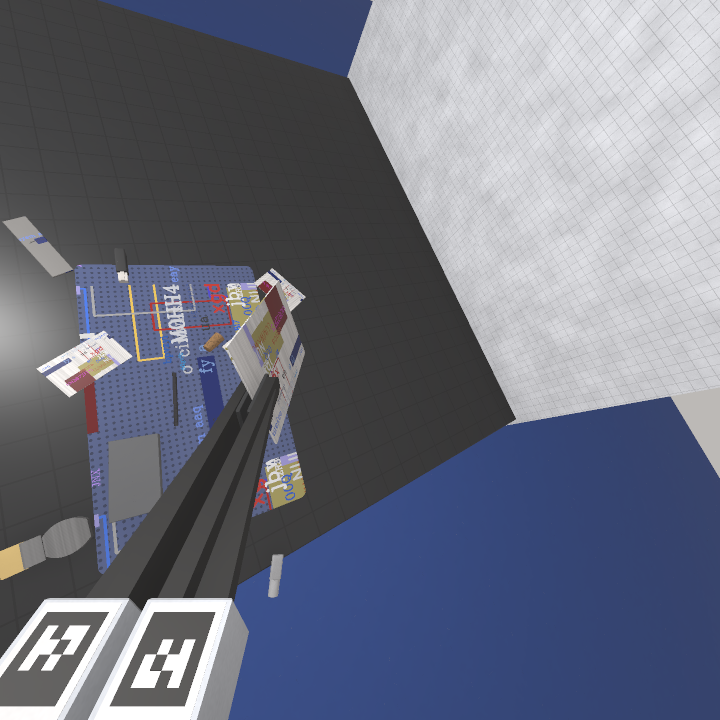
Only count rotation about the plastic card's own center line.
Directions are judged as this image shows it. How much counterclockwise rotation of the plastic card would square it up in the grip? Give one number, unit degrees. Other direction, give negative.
-12.3

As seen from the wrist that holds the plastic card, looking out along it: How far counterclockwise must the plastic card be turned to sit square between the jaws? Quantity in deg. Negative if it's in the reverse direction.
-12.3
